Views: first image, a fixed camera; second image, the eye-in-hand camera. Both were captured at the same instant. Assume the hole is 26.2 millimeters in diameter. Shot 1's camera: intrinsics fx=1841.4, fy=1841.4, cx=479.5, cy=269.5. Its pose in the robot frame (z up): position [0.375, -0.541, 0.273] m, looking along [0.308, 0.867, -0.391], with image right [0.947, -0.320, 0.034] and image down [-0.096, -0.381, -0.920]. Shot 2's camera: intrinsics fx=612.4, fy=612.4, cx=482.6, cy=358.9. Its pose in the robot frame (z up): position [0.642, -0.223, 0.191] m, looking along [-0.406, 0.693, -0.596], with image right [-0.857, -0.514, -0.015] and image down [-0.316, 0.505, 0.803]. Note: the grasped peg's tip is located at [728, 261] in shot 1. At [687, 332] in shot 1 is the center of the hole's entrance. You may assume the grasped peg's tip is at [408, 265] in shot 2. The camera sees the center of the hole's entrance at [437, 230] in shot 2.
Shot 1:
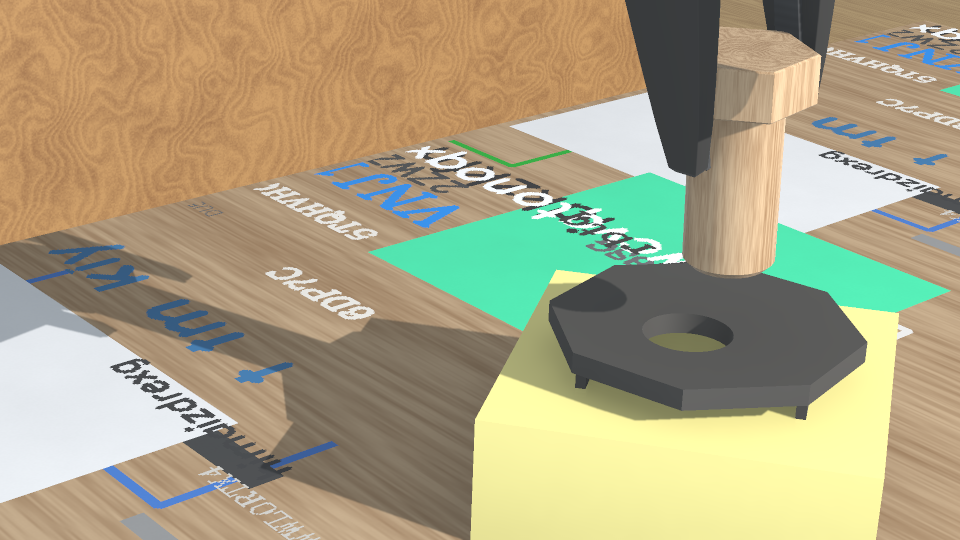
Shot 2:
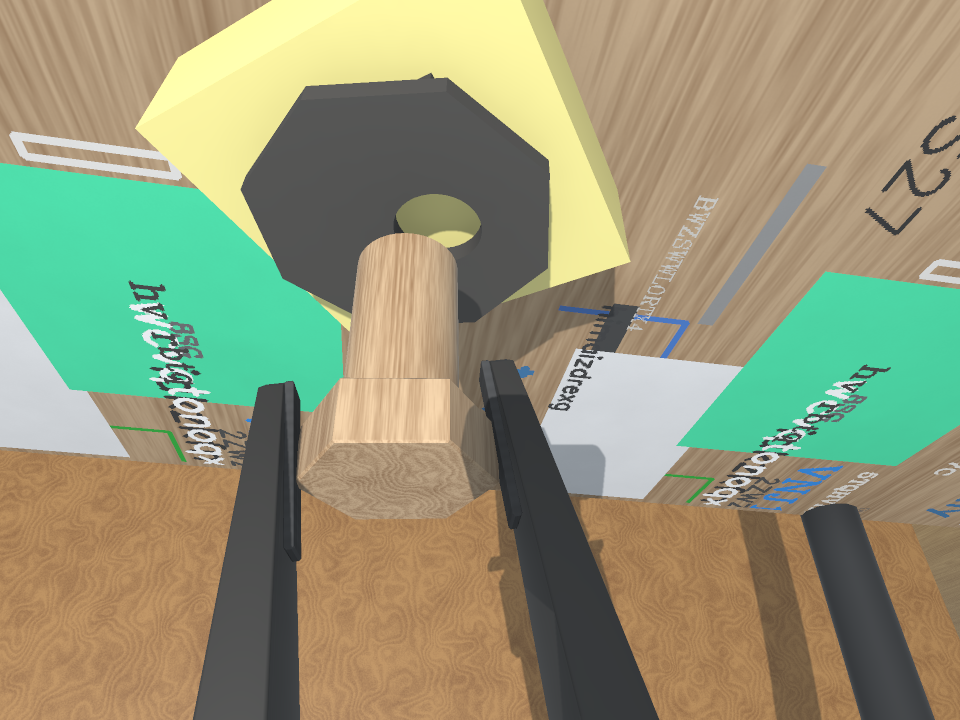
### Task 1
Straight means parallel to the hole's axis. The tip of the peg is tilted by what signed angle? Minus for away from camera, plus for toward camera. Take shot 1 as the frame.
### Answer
-2°

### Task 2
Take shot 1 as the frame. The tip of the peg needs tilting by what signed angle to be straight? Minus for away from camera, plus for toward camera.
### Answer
+2°

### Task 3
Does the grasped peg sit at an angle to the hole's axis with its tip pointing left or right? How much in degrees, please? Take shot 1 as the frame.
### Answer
right, 2°

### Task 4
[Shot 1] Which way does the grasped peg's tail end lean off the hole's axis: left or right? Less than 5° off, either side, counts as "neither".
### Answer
neither

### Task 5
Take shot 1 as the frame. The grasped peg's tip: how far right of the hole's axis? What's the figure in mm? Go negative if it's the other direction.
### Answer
9.5

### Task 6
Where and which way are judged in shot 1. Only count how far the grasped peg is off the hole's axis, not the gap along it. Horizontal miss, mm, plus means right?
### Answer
9.5 mm
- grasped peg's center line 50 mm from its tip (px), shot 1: [738, 94]
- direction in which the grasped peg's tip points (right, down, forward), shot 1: [0.00, 0.91, 0.42]
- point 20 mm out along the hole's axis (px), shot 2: [433, 278]
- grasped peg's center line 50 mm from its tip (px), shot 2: [399, 429]
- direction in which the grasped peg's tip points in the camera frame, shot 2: [-0.03, -0.80, 0.59]
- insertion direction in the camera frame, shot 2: [0.01, -0.80, 0.60]
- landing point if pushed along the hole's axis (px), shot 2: [415, 209]
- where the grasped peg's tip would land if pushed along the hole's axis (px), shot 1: [721, 333]
